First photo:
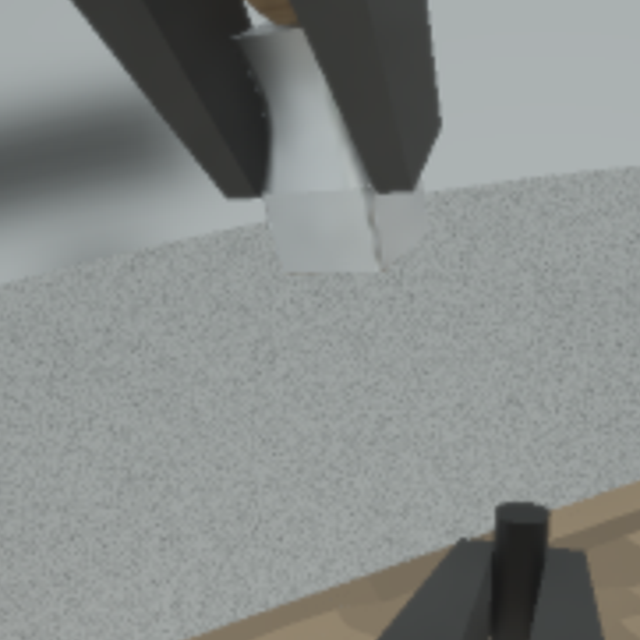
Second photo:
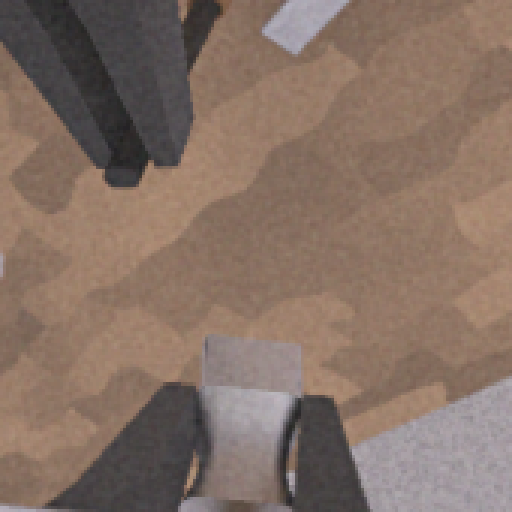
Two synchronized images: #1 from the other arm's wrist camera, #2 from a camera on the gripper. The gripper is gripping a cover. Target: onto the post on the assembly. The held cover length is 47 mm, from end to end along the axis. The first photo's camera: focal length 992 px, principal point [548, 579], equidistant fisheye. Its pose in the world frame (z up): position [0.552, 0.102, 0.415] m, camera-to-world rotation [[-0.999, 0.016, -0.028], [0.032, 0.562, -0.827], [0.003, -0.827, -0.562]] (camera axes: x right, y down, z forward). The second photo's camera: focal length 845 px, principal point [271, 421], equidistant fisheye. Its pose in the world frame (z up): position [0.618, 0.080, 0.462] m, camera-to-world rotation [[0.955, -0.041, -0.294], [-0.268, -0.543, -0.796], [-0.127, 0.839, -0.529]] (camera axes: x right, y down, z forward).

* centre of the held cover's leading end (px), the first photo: [356, 251]
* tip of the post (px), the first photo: [522, 512]
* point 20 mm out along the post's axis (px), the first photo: [533, 362]
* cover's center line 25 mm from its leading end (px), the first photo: [318, 71]
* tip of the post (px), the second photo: [121, 178]
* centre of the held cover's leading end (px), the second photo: [249, 368]
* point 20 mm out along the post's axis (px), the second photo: [84, 258]
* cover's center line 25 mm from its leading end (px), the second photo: [240, 490]
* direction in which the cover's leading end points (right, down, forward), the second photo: [0.04, -0.76, 0.64]
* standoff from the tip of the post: 25.9 mm
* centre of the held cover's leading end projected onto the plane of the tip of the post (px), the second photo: [278, 257]
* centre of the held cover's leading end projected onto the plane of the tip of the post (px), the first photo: [358, 425]
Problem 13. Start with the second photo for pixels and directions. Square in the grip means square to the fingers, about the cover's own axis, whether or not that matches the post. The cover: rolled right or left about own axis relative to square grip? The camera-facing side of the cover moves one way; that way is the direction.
right
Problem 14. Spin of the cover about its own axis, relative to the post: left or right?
right
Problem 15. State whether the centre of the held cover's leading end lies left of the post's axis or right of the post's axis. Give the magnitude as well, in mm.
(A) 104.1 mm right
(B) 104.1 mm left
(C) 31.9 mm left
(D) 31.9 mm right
D
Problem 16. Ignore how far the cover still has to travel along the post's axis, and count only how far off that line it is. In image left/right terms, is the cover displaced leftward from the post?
No
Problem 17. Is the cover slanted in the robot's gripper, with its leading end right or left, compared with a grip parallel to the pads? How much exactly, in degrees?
left, 3 degrees
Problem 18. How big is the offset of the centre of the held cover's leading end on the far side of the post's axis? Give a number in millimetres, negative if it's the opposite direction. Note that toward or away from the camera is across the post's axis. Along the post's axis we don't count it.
6.0
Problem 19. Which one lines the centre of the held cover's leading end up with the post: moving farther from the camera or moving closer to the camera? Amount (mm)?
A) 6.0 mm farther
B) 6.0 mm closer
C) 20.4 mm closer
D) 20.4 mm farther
B
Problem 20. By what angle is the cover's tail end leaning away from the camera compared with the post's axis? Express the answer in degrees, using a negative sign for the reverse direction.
-11
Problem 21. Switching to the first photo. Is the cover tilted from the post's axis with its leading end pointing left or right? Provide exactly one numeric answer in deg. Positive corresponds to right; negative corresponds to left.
11
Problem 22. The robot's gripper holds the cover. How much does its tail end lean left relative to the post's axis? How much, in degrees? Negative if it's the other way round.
11
